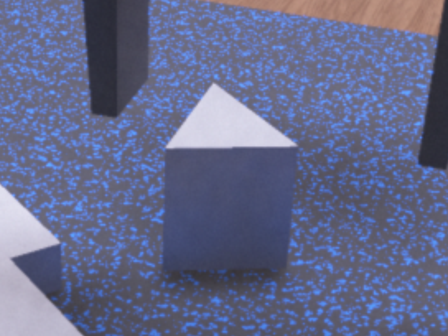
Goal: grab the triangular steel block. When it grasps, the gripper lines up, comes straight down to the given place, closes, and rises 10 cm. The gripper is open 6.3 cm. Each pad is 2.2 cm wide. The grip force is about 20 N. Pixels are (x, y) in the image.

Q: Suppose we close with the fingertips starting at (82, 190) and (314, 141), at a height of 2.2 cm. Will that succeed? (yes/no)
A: yes
